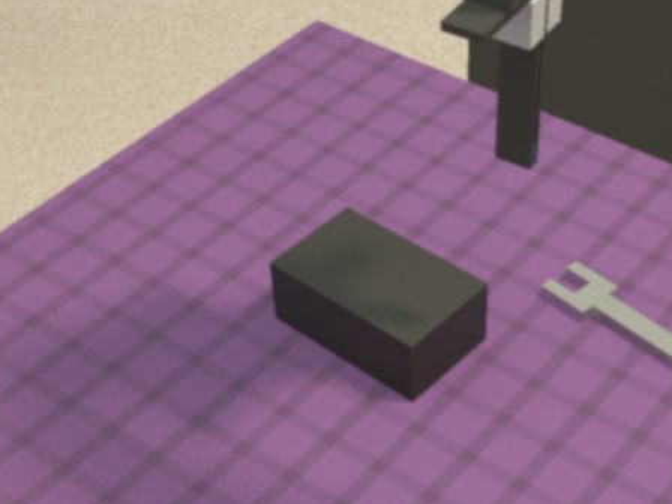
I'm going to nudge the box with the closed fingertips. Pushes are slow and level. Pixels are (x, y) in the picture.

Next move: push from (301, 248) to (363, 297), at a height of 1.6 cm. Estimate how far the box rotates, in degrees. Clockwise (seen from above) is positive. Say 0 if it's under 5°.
0
